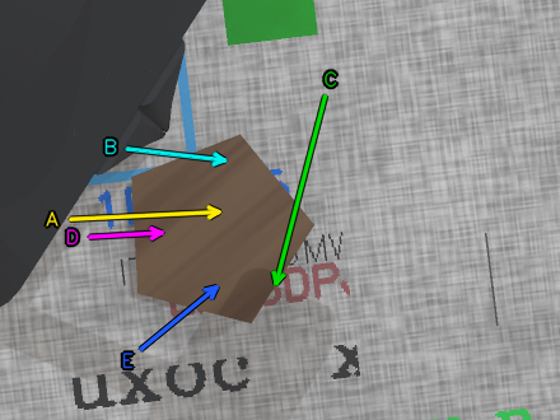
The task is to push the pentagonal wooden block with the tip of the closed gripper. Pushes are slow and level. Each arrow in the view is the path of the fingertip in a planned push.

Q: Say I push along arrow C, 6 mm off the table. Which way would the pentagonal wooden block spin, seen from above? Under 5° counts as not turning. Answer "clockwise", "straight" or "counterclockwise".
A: clockwise
